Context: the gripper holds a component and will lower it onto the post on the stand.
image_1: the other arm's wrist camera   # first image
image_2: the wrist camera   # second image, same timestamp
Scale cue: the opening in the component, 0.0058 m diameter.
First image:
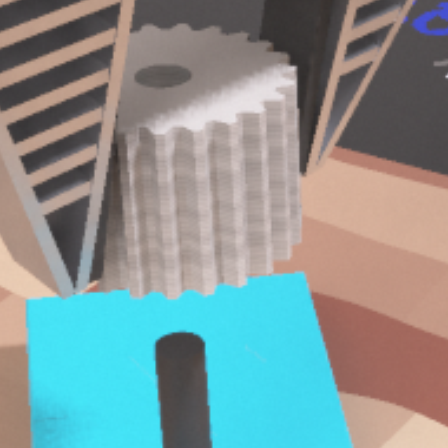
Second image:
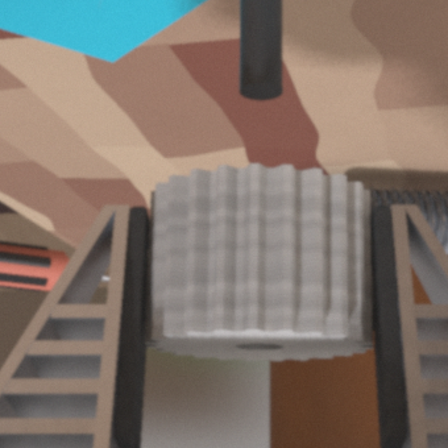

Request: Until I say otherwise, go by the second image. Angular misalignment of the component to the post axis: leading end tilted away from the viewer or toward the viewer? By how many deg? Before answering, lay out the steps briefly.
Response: Leading end at (260, 198)
10 mm back along its center line: (260, 277)
If it were straight, that would be at (260, 276)
The difference has a component of 0.2 px away from the viewer
At about 1.78 px/mm, that's 0.2 / 1.78 = 0.1 mm
Its rear end leans asin(0.1 / 10) = 1° that way, so its leading end points toward the viewer
So: 1° toward
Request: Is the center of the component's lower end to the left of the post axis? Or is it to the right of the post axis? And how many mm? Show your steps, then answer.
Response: Leading end at (260, 198), post at (261, 92)
Gap along the axis ≈ 14.4 mm
Pushed straight on, it lands at (260, 90)
Its miss has a component of 0.2 px to the left
Scale that way ≈ 7.82 px/mm
Offset = 0.2 / 7.82 = 0.0 mm
So: 0.0 mm
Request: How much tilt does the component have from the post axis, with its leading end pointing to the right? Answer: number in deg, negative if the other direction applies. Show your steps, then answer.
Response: Leading end at (260, 198)
10 mm back along its center line: (260, 277)
If it were straight, that would be at (260, 276)
The difference has a component of 0.9 px to the left
At about 8.23 px/mm, that's 0.9 / 8.23 = 0.1 mm
Its rear end leans asin(0.1 / 10) = 1° that way, so its leading end points to the right
So: 1
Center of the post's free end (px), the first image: (179, 345)
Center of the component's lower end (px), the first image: (174, 234)
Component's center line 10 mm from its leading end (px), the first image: (168, 150)
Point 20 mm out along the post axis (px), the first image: (167, 186)
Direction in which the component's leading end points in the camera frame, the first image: [-0.02, 0.86, 0.51]
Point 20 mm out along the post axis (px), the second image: (261, 243)
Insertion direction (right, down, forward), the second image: [0.00, -0.97, 0.26]
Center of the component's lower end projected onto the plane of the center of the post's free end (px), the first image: (183, 347)
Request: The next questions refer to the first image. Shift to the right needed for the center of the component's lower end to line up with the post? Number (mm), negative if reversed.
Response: -0.4
